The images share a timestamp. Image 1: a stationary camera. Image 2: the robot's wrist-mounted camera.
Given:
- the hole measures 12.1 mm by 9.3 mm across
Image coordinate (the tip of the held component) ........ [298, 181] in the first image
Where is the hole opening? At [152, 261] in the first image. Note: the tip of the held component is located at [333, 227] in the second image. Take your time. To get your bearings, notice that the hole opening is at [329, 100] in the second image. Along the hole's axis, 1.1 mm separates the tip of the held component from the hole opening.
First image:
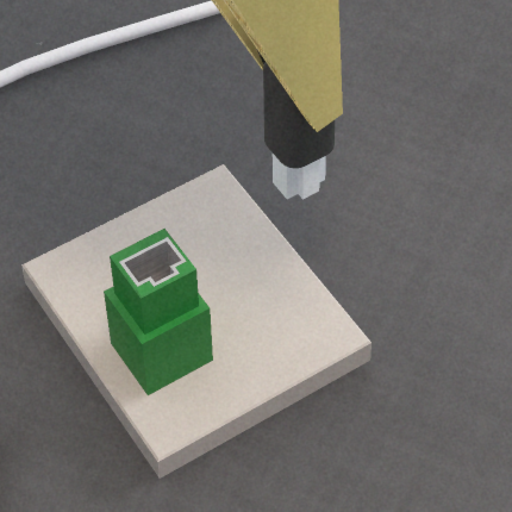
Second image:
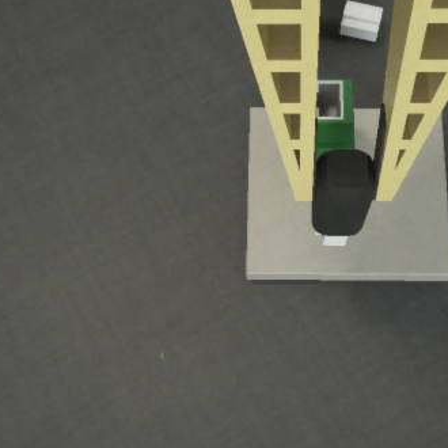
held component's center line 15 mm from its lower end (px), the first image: [299, 143]
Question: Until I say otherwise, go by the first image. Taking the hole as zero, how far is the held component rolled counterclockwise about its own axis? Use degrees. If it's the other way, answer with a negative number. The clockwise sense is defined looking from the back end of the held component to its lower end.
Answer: 0.0
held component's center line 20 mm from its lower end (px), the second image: [338, 205]
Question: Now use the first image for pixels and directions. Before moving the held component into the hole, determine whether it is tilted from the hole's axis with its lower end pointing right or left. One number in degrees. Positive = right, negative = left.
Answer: 0.0
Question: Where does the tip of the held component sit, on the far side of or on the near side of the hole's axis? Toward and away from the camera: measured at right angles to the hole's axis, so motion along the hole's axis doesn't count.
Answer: far side
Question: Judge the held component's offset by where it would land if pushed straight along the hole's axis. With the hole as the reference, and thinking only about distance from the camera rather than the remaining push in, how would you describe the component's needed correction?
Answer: Closer to the camera
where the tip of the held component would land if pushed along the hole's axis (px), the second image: [333, 228]
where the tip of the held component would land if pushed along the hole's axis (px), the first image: [298, 184]
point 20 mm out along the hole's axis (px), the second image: [333, 68]
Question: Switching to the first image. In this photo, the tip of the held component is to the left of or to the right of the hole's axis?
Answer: right
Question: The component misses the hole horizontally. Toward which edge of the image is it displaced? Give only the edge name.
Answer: right
